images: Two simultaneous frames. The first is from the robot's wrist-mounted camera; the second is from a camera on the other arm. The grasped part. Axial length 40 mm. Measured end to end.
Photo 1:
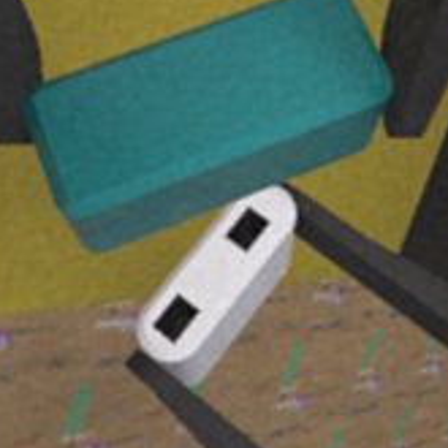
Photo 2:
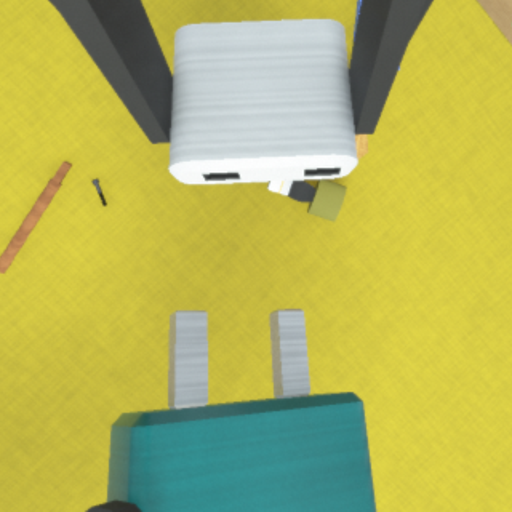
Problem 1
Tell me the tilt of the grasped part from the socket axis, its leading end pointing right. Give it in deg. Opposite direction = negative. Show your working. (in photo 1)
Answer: Leading end at [214, 180]
30 mm back along its center line: [210, 116]
If it were straight, that would be at [206, 105]
The difference has a component of 2.9 px right
At about 7.24 px/mm, that's 2.9 / 7.24 = 0.4 mm
Its tail end leans asin(0.4 / 30) = 1° that way, so its leading end points left
So: -1

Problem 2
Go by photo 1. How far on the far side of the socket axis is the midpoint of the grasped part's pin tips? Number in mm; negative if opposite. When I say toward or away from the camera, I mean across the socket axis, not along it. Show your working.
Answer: Photo 1: leading end at [214, 180], socket at [212, 272]
Photo 2: leading end at [239, 310], socket at [272, 174]
Let g be the gap along the axis, d the offset away from photo 1's camera, and s the offset to the right in photo 1
s ≈ 2.6 mm
In photo 1 it looks 15.1 mm out along the axis: 0.25 g + 0.97 d - 0.03 s = 15.1
In photo 2 it looks 27.7 mm out along the axis: 0.95 g + 0.22 d - 0.2 s = 27.7
Solving: g = 27.7 mm, d = 8.5 mm
So: 8.5

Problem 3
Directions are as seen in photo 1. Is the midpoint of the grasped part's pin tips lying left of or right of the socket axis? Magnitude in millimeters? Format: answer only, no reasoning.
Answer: 2.6 mm right

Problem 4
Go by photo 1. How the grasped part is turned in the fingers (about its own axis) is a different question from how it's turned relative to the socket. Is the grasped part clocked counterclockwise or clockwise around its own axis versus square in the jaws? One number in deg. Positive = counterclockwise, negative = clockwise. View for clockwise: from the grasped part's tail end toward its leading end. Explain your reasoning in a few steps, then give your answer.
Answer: Across its leading end, its midline runs from [135, 211] to [291, 150]
Square in the fingers, that would run from [130, 181] to [298, 179]
So it's rolled about 22° counterclockwise
So: 22

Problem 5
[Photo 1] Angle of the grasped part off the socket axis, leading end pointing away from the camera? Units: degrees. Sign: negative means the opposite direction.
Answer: 3

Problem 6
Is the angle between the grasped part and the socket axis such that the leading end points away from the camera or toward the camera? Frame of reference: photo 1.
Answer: Away

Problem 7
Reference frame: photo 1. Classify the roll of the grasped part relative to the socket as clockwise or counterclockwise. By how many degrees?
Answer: 30° clockwise
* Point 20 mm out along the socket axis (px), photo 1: [207, 243]
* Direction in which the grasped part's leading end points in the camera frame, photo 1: [-0.02, 0.36, 0.93]
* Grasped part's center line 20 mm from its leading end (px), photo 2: [243, 420]
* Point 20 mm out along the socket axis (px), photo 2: [275, 268]
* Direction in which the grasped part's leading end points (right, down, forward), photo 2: [-0.08, -0.90, 0.43]
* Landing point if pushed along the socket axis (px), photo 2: [238, 181]
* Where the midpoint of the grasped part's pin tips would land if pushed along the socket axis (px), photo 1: [220, 229]

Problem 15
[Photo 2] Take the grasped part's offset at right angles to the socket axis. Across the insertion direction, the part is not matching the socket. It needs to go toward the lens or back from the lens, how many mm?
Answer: Toward the lens, 4.7 mm.

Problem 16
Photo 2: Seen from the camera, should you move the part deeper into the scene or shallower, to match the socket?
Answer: Shallower

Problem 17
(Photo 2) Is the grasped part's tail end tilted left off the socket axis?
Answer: No

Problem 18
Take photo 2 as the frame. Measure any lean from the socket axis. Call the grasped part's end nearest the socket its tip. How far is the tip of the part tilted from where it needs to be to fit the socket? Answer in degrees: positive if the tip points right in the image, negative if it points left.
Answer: -2°
